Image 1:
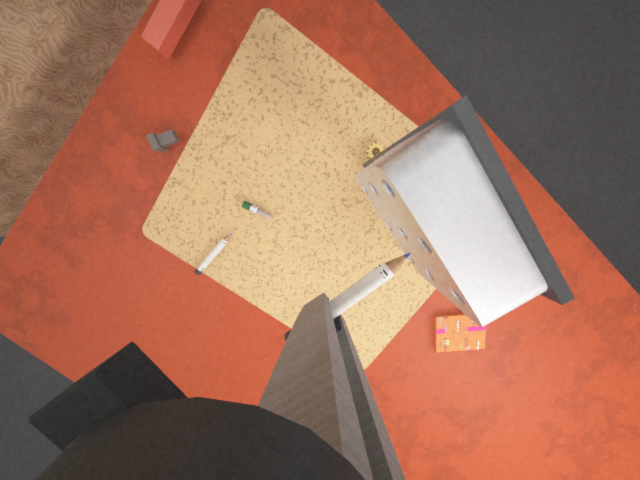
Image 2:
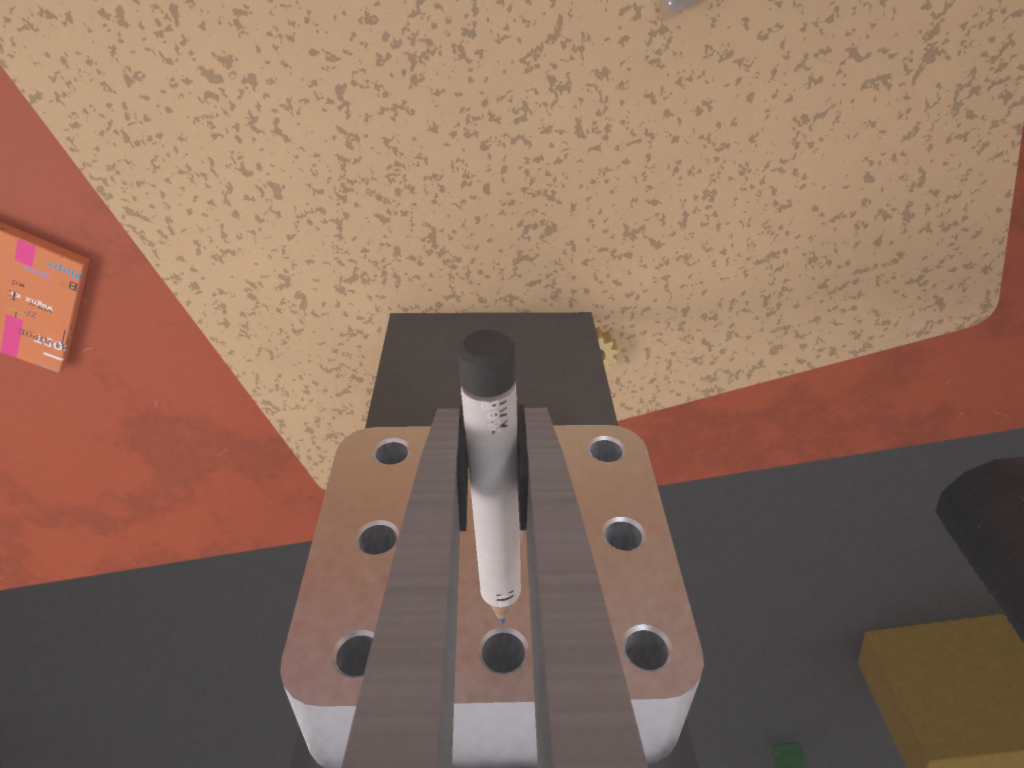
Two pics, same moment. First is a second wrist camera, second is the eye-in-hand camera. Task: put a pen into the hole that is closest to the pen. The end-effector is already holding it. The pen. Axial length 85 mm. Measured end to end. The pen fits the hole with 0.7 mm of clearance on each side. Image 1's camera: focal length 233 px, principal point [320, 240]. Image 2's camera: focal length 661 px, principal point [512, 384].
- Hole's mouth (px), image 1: [425, 246]
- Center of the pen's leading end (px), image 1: [410, 253]
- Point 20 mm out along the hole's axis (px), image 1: [392, 266]
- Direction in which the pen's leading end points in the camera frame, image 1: [0.79, -0.60, -0.09]
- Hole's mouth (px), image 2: [503, 650]
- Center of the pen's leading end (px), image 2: [502, 621]
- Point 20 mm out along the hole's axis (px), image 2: [503, 602]
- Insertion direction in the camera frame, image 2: [-0.01, 0.79, 0.61]
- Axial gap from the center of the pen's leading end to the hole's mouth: 7.8 mm
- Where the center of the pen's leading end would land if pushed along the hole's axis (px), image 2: [502, 639]
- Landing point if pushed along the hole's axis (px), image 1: [422, 245]

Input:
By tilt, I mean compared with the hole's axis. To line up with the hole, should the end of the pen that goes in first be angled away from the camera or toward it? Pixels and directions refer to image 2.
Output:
toward

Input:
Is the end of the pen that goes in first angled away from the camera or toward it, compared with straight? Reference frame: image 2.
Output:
away

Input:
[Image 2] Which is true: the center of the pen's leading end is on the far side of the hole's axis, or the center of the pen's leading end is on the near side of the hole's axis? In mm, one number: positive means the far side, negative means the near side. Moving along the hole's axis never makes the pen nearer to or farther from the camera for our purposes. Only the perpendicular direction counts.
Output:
2.9

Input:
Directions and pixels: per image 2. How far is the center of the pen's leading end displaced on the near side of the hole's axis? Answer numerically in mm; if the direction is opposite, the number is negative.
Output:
-2.9

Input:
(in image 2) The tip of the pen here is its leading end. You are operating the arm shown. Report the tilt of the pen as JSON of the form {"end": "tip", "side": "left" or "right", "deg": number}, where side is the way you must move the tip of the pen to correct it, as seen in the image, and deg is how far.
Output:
{"end": "tip", "side": "left", "deg": 2}

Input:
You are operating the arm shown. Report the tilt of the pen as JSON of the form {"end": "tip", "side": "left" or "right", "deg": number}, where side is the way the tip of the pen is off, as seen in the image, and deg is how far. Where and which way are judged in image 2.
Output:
{"end": "tip", "side": "right", "deg": 2}

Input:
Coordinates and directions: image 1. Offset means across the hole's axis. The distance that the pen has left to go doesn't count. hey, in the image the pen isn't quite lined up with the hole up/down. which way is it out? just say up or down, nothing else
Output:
up

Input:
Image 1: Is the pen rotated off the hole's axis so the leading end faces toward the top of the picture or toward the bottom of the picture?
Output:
Up

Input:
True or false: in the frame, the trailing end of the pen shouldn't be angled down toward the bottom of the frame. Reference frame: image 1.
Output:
True
